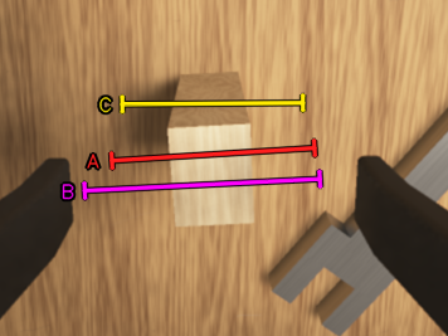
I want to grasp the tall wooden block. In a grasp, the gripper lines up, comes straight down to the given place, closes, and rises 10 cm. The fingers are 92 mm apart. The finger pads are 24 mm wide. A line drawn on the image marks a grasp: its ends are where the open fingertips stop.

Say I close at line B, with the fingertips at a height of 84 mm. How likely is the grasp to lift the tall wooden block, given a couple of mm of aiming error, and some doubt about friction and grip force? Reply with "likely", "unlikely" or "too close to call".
unlikely
